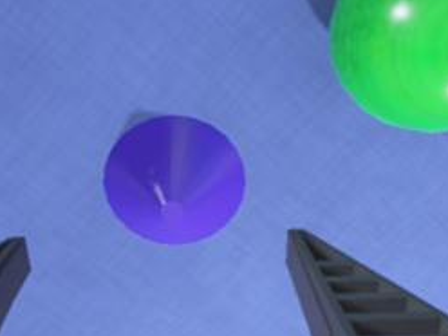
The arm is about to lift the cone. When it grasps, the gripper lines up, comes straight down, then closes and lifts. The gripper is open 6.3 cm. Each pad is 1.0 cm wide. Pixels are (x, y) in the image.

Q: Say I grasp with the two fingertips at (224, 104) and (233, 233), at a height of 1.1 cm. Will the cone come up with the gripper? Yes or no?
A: No
